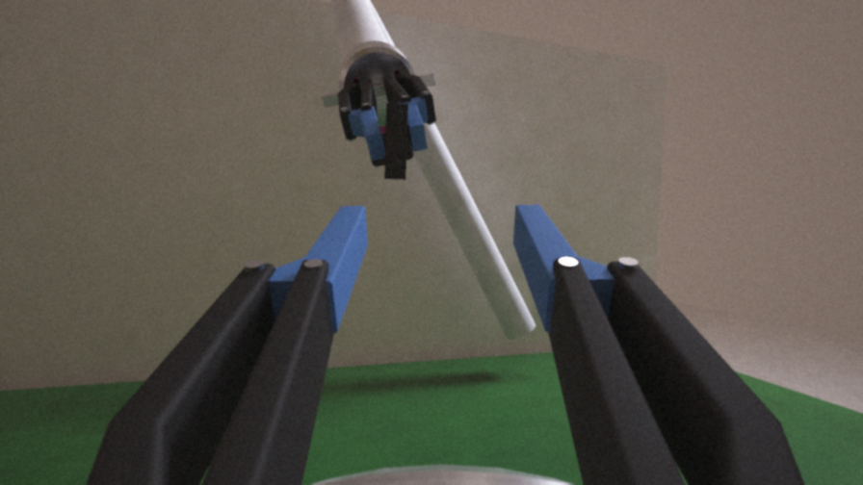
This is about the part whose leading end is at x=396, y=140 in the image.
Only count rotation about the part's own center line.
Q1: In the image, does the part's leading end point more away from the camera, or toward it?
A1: Toward
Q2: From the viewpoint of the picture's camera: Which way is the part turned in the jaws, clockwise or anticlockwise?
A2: Clockwise
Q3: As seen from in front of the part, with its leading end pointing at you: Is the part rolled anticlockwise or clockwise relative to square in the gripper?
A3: Clockwise
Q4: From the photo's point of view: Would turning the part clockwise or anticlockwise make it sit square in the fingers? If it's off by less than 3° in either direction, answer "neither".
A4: Anticlockwise
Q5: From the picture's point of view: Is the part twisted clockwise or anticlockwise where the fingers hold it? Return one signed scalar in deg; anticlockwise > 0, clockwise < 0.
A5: -14
